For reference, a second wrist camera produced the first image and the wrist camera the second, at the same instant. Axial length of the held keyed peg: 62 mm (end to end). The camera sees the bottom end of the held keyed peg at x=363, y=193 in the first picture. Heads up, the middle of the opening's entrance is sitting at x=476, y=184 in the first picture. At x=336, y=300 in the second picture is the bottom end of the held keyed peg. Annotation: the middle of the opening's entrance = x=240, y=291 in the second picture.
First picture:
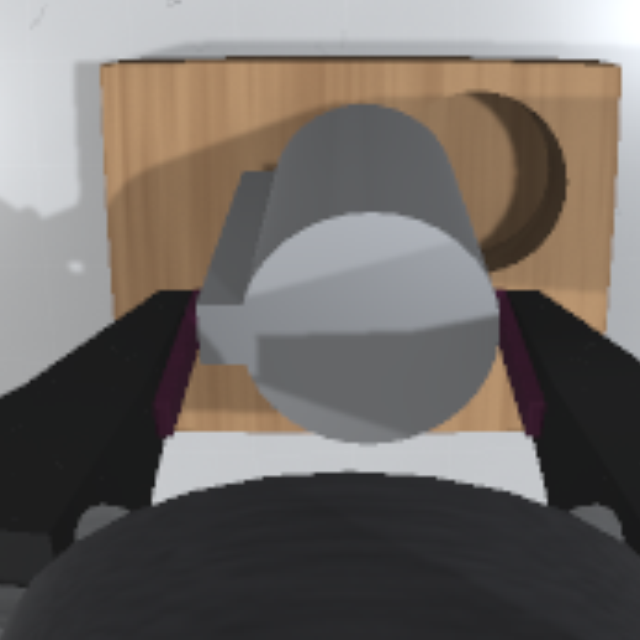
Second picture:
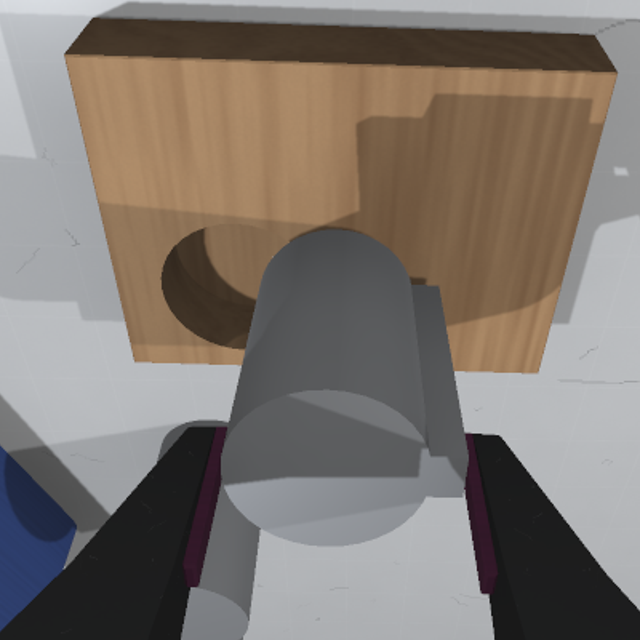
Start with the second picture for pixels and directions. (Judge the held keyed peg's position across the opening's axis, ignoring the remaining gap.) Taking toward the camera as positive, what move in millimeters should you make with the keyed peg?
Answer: -4.3 mm
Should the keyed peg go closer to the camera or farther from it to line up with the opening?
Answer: Farther
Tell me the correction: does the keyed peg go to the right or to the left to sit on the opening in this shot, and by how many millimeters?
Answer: To the left, 23.8 millimeters
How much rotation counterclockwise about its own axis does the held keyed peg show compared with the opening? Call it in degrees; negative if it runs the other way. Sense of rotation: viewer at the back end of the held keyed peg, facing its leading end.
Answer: 0
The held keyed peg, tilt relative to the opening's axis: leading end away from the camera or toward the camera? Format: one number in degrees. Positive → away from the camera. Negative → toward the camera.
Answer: 8
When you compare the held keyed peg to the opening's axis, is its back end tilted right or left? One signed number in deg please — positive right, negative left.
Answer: -1
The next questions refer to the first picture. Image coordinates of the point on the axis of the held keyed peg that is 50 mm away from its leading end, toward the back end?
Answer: x=368, y=298
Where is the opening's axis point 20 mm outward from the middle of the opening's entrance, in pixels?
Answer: x=490, y=203
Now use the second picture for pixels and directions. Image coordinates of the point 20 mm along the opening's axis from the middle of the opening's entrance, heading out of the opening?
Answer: x=230, y=343
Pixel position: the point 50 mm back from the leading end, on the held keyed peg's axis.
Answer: x=328, y=430
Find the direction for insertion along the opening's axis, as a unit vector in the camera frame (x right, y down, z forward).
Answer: [0.01, -0.67, 0.74]
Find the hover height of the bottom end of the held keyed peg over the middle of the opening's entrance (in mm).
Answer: 4.0 mm
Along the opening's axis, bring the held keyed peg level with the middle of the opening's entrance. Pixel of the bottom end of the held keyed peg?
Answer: x=336, y=290
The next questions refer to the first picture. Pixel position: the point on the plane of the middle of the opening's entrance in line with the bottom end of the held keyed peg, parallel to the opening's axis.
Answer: x=363, y=189
